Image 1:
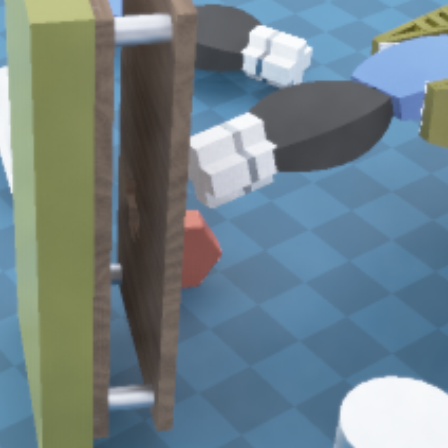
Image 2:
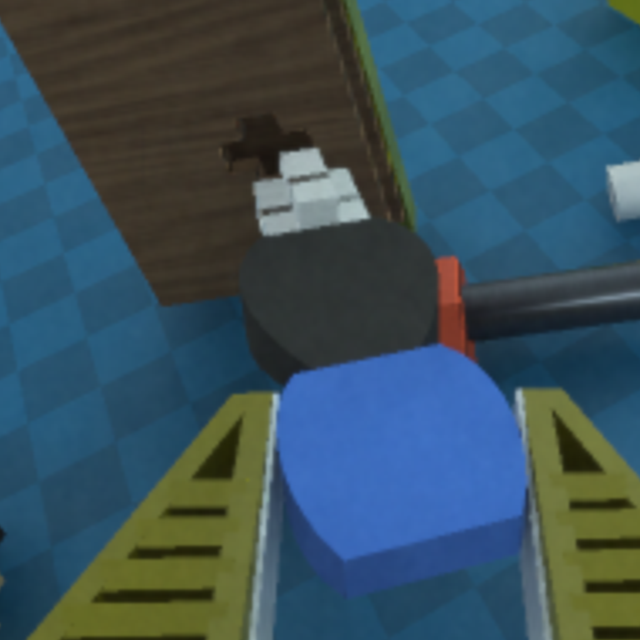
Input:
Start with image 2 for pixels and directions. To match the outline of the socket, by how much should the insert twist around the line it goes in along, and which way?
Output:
Anticlockwise, 12°.
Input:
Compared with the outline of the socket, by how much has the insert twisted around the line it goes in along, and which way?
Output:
Clockwise, 12°.
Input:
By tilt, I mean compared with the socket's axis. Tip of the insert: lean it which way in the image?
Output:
Right
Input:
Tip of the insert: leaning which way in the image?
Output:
Left
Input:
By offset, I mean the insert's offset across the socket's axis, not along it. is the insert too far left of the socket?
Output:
no
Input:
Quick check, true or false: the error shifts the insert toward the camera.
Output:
True
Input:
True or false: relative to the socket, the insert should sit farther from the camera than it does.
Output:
True
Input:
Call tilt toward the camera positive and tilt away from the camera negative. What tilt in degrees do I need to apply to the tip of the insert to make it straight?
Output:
+15°
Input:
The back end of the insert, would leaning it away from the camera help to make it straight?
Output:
Yes
